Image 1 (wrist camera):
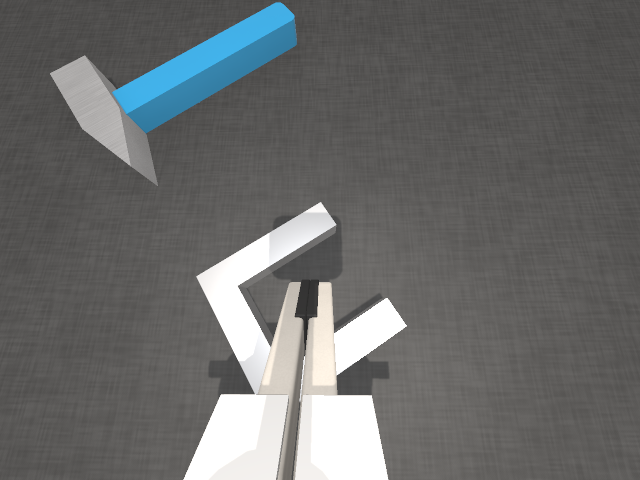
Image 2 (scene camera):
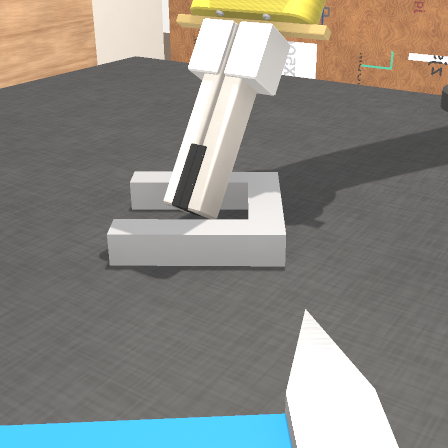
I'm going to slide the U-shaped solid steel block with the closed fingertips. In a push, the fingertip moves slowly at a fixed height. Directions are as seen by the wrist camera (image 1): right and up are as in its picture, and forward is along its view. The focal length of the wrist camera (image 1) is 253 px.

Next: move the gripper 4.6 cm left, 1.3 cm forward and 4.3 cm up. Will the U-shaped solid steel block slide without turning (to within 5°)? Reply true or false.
false

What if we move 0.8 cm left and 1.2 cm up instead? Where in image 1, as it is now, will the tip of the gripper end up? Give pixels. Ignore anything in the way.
[299, 279]
